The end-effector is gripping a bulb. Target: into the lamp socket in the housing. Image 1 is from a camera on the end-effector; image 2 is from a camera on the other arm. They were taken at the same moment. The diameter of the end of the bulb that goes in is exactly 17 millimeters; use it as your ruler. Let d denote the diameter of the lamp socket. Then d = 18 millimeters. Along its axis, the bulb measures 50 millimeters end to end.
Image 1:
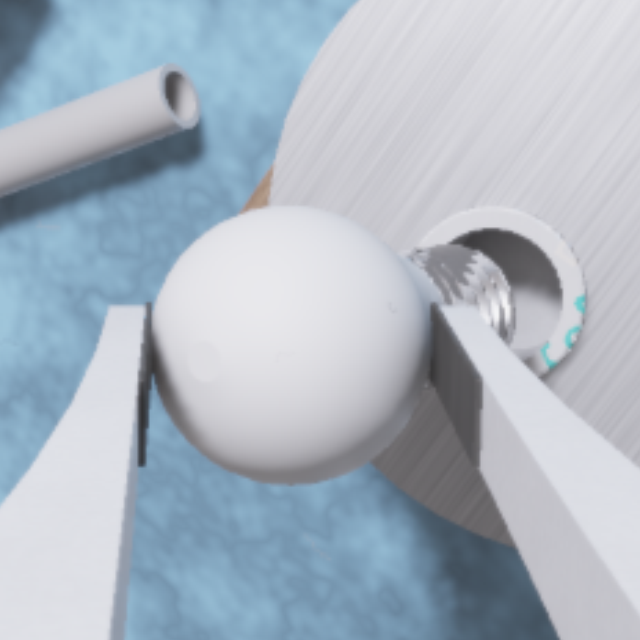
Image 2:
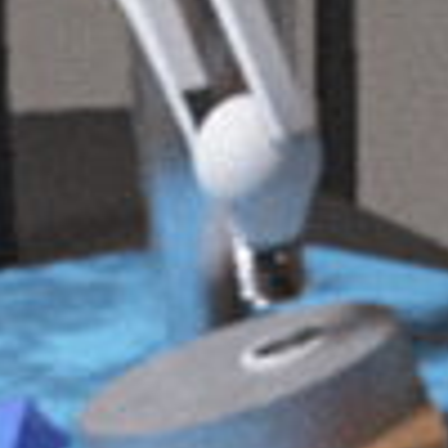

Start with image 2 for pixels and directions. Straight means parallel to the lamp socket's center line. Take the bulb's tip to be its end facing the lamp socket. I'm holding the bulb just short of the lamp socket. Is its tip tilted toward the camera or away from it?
Away from the camera.
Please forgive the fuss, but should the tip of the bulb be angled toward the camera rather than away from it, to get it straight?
Yes
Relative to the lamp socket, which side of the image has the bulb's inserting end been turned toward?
Left
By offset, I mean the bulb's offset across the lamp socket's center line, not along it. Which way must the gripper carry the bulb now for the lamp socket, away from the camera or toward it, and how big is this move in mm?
Away from the camera, 1 mm.
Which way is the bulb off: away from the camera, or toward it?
toward
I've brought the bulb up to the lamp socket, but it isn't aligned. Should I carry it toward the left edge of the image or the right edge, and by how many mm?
The left edge, 1 mm
